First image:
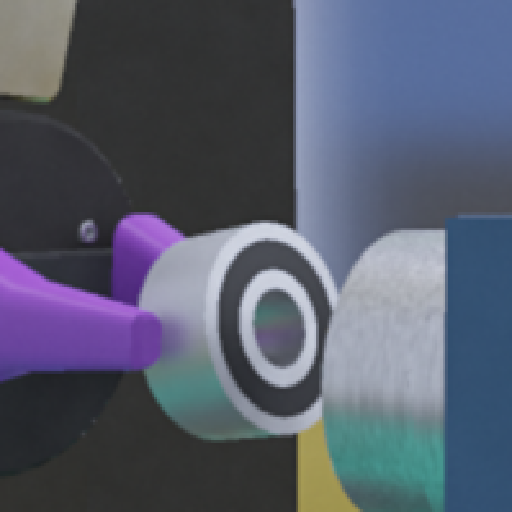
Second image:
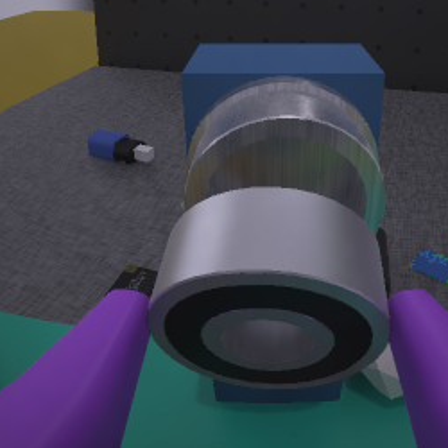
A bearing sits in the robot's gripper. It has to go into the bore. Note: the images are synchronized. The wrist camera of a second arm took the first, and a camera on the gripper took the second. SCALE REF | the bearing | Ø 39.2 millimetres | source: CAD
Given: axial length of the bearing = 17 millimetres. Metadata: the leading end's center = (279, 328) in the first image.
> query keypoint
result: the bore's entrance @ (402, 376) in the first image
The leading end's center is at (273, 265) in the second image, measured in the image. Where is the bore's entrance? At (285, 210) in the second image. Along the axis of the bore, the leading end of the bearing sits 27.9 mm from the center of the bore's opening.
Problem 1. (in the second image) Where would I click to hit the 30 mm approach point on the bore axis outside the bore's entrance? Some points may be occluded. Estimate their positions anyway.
(290, 297)

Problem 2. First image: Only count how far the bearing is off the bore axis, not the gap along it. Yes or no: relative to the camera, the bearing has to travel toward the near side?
Yes

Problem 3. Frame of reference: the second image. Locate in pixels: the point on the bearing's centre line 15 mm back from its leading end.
(268, 334)

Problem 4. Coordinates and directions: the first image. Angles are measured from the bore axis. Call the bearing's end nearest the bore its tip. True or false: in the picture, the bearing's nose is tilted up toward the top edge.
True

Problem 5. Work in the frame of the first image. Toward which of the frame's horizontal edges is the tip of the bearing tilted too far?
Toward the top edge

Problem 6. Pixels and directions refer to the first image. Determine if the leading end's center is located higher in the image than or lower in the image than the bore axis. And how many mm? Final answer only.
higher, 7.0 mm

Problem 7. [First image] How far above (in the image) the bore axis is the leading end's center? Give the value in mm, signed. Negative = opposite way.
7.0

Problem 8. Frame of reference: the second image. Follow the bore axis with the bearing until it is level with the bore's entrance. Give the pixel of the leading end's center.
(272, 187)

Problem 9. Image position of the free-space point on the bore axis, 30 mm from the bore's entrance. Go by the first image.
(260, 364)

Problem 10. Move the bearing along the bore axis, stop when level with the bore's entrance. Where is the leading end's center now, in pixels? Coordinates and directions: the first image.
(411, 336)

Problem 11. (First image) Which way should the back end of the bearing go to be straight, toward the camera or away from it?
Toward the camera, by 4.9°.

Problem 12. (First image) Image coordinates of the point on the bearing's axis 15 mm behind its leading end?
(219, 337)

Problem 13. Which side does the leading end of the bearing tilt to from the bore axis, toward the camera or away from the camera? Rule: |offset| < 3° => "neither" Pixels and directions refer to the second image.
toward

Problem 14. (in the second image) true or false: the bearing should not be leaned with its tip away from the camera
false

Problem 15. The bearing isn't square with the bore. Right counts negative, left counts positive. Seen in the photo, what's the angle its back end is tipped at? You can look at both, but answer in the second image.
3.9°

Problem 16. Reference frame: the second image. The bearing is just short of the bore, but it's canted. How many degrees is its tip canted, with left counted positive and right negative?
-3.9°

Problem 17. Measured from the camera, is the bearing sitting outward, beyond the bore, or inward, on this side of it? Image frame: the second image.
Inward

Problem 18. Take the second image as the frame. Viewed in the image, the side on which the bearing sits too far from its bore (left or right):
Left
